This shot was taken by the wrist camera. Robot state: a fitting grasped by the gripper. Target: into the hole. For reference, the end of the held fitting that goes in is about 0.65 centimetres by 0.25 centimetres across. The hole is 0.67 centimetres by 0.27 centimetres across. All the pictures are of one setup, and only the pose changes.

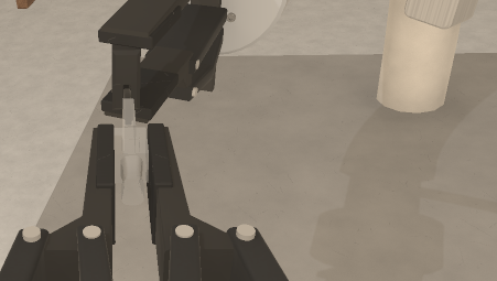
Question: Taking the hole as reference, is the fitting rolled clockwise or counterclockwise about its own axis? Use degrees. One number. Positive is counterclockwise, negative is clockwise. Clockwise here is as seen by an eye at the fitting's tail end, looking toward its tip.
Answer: 0.0
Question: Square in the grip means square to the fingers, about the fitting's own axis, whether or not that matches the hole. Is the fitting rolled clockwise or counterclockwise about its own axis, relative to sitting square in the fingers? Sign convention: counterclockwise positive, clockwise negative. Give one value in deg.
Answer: 0.0
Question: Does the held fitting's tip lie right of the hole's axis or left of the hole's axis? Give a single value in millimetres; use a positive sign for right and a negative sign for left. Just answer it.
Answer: 0.0

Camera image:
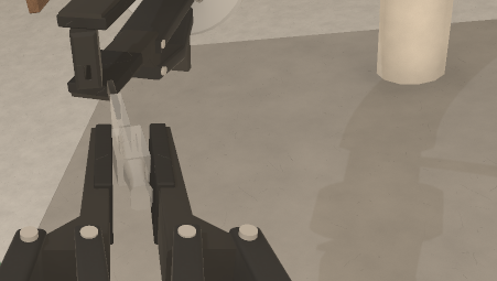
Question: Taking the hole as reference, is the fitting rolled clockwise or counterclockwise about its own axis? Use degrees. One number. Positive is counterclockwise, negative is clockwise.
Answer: -1.2
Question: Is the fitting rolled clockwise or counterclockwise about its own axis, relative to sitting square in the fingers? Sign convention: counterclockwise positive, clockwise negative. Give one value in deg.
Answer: 2.7
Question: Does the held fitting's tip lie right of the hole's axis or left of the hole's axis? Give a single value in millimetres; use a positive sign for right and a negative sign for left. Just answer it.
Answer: 9.3

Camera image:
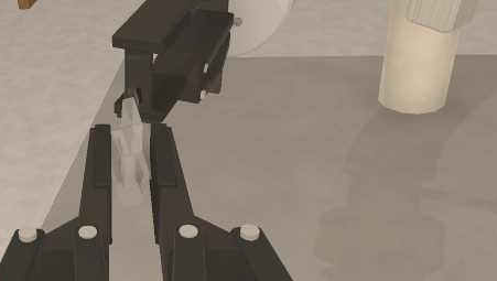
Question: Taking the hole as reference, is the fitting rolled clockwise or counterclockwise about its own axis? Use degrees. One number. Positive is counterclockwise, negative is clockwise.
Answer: 17.3
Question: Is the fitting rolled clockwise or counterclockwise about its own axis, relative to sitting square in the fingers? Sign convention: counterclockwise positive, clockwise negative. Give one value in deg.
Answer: 17.3
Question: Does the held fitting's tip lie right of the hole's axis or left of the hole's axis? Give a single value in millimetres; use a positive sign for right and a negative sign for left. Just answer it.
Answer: -2.2

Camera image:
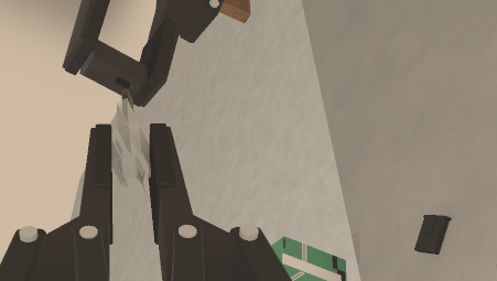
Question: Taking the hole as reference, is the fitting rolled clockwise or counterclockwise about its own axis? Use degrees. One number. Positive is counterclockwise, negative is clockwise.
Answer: -37.1
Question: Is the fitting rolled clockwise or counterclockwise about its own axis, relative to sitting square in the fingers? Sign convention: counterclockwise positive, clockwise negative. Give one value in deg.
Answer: 23.2
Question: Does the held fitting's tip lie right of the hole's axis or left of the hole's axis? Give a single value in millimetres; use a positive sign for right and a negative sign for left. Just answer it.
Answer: 1.7
